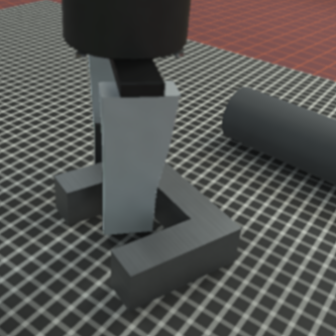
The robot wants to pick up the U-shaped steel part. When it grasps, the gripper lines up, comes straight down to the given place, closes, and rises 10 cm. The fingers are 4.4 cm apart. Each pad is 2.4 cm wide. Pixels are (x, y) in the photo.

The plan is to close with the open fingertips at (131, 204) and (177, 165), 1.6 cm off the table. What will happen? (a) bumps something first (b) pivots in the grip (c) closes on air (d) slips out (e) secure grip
e
